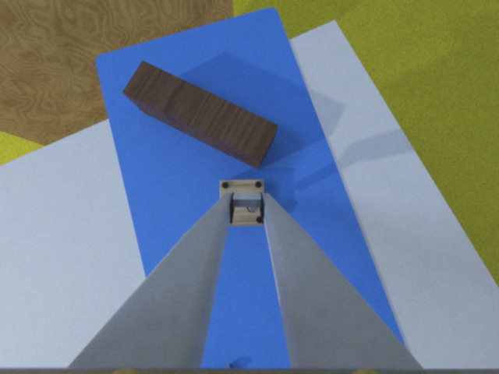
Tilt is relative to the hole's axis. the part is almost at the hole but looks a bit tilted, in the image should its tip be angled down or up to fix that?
its tip should be angled up.
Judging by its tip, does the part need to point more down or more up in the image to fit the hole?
up
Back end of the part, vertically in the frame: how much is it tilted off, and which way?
4°, up
